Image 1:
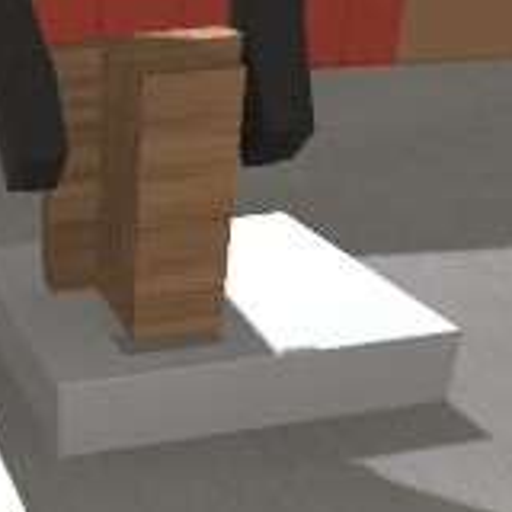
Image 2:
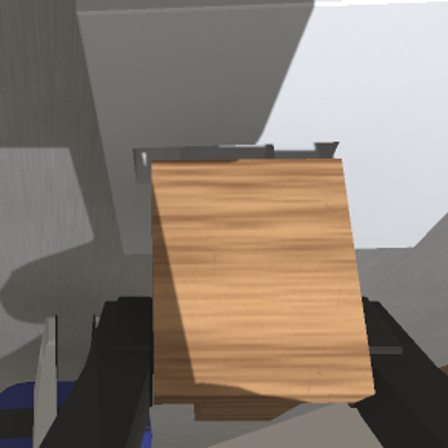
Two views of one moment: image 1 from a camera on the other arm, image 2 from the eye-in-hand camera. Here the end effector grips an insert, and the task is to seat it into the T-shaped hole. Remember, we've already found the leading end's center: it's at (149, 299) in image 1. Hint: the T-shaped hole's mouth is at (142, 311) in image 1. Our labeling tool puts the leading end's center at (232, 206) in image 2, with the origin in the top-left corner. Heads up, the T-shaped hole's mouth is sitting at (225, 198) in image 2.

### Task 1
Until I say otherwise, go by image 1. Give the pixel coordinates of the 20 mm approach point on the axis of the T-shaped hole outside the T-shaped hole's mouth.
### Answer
(146, 217)

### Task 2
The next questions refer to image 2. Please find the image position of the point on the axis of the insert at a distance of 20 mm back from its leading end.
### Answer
(237, 285)

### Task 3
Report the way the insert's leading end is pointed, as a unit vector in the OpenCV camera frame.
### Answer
[-0.01, -0.95, 0.32]

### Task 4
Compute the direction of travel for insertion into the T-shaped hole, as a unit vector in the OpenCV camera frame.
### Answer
[-0.01, -0.94, 0.33]

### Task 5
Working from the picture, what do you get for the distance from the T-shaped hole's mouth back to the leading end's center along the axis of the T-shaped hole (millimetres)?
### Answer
2.3 mm

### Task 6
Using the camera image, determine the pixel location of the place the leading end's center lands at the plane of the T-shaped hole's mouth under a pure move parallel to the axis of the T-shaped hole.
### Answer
(232, 198)

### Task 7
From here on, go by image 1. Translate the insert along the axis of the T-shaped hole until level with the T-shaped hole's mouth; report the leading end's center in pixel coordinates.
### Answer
(148, 310)

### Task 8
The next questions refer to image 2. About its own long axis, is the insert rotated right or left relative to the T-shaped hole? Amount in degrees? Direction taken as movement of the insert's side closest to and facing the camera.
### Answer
Right, 2°

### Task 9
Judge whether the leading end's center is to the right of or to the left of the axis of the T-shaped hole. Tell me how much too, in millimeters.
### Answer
Right, 1.6 mm

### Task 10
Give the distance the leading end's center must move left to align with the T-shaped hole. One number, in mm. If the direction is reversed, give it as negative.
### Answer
1.6
